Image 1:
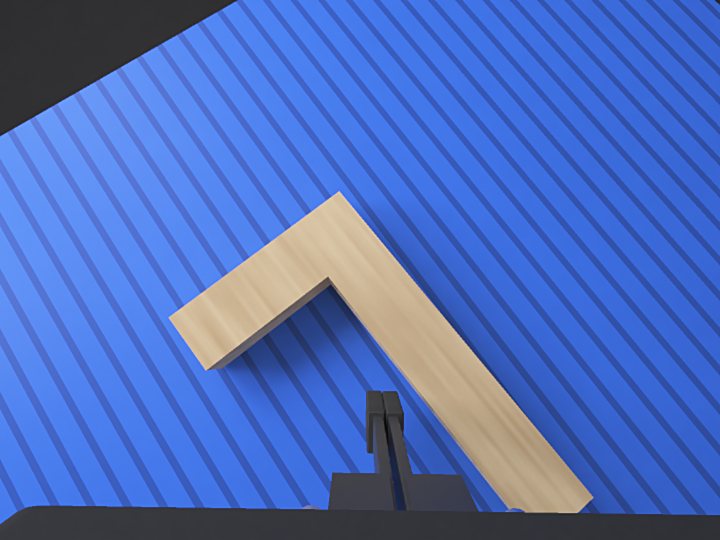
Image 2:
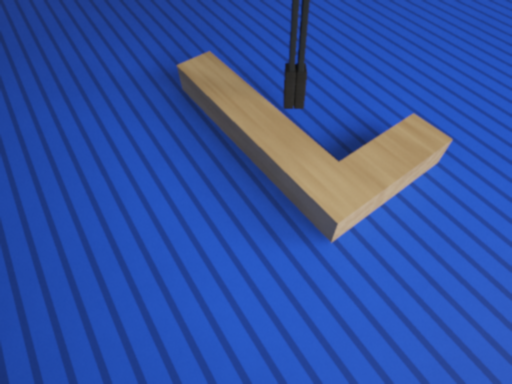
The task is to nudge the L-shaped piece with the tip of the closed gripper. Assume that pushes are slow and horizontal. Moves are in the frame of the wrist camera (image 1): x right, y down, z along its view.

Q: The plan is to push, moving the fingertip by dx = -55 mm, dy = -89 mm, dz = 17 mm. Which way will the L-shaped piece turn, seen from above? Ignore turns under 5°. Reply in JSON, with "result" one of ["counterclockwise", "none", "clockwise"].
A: {"result": "clockwise"}

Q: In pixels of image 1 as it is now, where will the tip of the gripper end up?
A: [247, 180]

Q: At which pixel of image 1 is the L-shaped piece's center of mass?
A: [378, 338]

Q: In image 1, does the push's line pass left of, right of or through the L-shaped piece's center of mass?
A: Left of it
